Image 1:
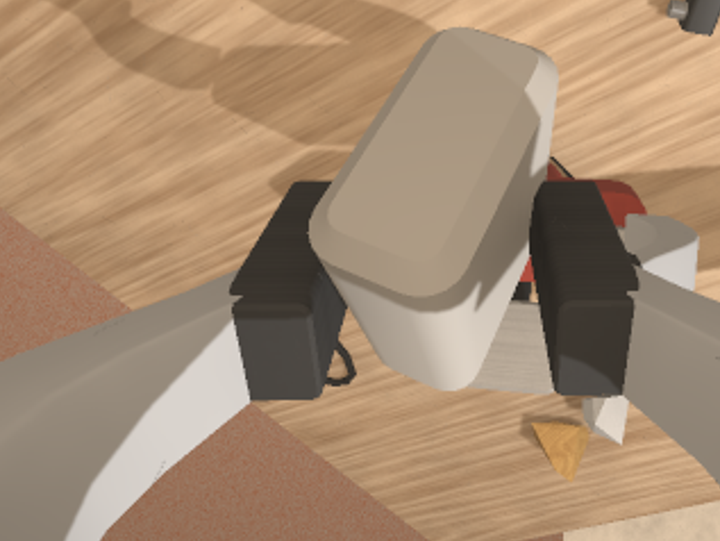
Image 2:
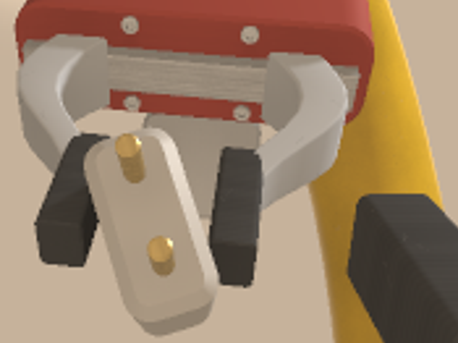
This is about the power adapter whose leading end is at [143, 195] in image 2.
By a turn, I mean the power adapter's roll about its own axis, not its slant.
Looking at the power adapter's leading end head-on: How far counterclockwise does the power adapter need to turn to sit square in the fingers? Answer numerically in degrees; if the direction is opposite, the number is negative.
-25
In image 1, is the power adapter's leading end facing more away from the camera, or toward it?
away
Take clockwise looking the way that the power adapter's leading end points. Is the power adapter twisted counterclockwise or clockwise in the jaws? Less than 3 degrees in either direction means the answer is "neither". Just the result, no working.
clockwise
